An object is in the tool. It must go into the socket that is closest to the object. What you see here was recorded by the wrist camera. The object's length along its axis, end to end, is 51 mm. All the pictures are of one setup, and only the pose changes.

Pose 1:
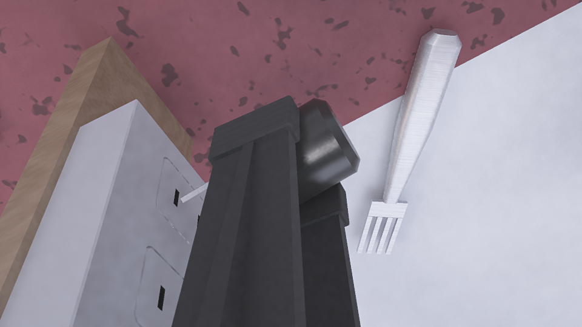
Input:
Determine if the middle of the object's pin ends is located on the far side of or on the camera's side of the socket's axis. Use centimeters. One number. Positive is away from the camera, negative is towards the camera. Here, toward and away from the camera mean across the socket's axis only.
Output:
-0.4

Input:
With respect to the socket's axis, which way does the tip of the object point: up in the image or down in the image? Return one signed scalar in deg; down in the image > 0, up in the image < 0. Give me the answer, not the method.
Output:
6.9

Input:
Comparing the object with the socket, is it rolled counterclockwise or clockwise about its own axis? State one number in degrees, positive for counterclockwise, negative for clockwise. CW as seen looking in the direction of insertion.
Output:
-31.1

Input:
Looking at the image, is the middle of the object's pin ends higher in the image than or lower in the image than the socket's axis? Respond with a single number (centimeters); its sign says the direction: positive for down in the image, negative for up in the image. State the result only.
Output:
0.3

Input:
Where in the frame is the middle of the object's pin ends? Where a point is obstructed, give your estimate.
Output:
[194, 217]

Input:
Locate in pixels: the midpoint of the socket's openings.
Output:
[188, 211]

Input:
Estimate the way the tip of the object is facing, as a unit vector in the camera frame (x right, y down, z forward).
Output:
[-0.85, 0.50, 0.16]

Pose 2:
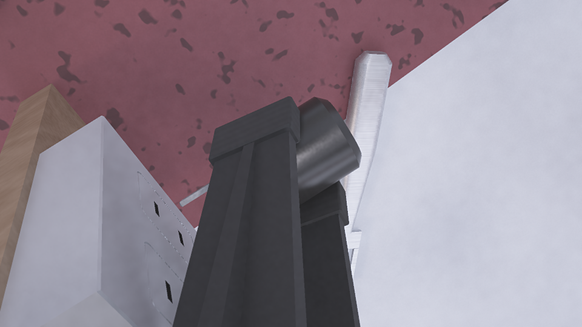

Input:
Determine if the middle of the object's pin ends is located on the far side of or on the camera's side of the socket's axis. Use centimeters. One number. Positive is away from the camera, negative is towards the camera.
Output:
-0.1

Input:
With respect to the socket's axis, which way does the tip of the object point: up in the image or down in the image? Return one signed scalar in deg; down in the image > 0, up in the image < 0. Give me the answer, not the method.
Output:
0.2

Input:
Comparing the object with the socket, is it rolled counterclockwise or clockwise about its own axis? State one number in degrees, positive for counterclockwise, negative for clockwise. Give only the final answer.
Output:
-25.8

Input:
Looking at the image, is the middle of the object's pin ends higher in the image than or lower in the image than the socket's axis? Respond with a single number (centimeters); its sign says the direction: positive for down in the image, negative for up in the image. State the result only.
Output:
0.3

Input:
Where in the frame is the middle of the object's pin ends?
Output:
[193, 222]

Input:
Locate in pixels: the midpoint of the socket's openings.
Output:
[169, 223]

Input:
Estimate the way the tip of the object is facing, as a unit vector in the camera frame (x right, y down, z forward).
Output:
[-0.85, 0.53, -0.03]

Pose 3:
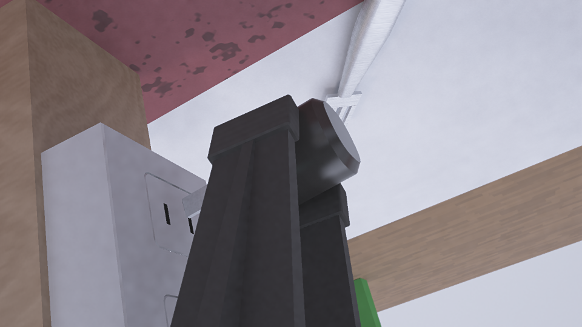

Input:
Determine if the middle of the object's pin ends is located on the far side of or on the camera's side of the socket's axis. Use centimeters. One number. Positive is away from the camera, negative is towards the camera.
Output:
0.2

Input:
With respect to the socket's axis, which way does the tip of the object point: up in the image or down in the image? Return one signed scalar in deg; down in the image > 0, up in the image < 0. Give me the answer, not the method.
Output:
5.6

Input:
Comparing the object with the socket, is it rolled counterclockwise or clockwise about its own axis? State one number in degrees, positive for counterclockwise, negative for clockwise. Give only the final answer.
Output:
-0.2

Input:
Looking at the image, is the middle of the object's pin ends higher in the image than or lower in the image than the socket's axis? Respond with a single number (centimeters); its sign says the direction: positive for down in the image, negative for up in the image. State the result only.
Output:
0.1

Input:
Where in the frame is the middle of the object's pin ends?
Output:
[197, 214]

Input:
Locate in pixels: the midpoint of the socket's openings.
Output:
[179, 219]

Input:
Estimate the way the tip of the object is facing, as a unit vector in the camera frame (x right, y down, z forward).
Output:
[-0.84, 0.48, 0.26]

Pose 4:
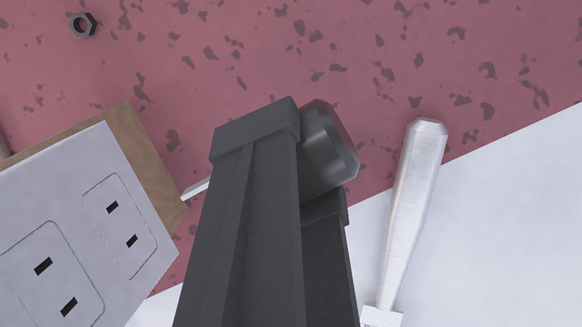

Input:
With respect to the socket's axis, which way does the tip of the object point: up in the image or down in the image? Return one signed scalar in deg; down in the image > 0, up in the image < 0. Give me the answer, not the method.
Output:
6.0

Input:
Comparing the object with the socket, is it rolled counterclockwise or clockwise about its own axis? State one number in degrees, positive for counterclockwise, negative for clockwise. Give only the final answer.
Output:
3.2

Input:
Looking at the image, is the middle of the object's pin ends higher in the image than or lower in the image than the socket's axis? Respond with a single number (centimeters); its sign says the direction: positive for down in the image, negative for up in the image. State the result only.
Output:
0.5

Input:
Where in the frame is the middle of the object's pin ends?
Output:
[194, 212]

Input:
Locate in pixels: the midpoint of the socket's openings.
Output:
[122, 224]

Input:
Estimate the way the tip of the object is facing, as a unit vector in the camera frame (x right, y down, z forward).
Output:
[-0.86, 0.46, 0.23]

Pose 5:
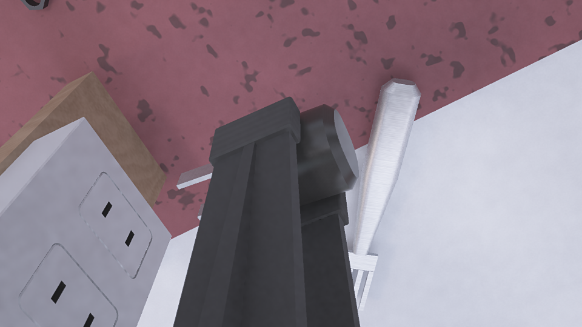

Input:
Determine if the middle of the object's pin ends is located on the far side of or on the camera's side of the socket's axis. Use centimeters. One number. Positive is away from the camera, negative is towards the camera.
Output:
-0.2

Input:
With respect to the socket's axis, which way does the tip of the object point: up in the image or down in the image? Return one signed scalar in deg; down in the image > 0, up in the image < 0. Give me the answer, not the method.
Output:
-3.1

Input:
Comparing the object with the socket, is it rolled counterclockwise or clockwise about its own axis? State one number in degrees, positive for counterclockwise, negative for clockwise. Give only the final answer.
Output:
2.8

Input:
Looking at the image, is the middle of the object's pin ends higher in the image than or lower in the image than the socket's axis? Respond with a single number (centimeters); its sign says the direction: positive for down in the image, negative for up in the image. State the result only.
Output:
0.1

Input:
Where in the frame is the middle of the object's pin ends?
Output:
[189, 197]

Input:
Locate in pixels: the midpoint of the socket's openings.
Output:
[118, 224]

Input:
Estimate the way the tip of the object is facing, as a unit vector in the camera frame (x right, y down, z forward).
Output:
[-0.91, 0.31, 0.27]
